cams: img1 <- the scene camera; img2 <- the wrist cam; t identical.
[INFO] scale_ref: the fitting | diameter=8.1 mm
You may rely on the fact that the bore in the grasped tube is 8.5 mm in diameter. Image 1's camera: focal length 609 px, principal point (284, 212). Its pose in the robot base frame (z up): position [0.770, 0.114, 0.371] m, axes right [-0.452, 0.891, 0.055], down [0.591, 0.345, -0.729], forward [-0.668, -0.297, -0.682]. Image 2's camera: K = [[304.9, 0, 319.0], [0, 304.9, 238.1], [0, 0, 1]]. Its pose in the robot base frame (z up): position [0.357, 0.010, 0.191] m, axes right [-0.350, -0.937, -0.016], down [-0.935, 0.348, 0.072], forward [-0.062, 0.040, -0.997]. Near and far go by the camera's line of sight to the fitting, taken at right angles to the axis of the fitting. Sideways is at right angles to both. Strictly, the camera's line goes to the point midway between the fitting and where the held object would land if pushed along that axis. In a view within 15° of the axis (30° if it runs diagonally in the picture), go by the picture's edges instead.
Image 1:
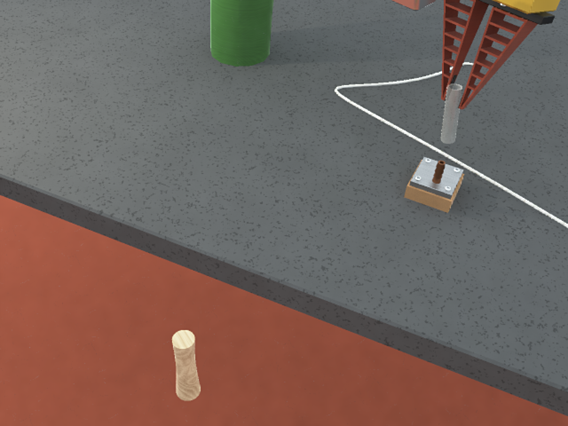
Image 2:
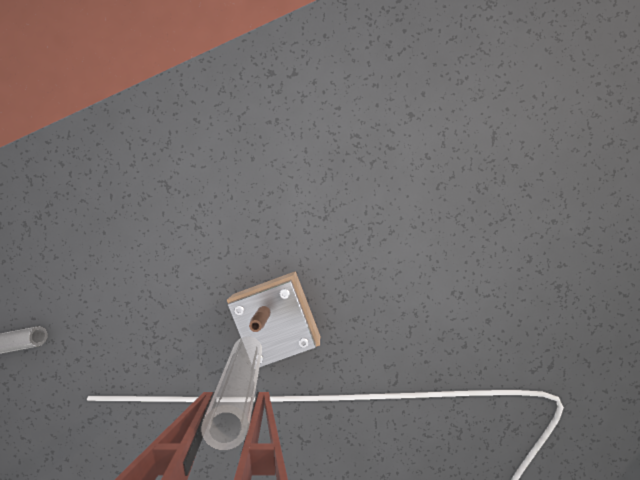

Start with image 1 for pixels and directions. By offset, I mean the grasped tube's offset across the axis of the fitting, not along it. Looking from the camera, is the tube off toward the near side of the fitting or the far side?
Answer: Far side

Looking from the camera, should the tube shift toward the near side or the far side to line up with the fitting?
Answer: Near side

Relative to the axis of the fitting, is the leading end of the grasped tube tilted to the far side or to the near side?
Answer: near side

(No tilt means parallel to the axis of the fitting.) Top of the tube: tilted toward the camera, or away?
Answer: Away

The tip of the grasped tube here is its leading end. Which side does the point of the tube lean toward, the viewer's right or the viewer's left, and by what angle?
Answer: The viewer's right, 7°

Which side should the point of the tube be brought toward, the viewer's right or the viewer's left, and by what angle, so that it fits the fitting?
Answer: The viewer's left, 7°

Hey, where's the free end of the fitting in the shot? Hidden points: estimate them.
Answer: (441, 162)

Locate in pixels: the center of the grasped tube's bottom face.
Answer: (447, 140)

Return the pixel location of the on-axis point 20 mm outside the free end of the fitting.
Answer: (447, 144)

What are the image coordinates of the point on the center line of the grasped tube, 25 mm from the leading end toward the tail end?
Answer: (451, 114)

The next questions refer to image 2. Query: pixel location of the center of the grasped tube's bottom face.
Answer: (247, 350)

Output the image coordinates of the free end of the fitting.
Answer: (255, 326)

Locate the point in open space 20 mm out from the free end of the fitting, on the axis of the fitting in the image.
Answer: (245, 342)

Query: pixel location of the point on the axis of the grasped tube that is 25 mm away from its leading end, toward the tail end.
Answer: (239, 379)

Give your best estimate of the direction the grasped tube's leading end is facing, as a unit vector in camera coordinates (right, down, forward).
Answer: [-0.12, -0.05, 0.99]

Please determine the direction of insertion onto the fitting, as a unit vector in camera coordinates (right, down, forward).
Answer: [0.02, -0.07, 1.00]

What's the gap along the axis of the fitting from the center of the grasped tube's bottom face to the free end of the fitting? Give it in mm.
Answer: 22 mm

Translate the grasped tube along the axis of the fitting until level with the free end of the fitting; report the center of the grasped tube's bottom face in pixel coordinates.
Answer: (258, 330)

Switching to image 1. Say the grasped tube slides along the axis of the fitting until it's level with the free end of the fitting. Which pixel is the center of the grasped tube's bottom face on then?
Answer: (441, 160)
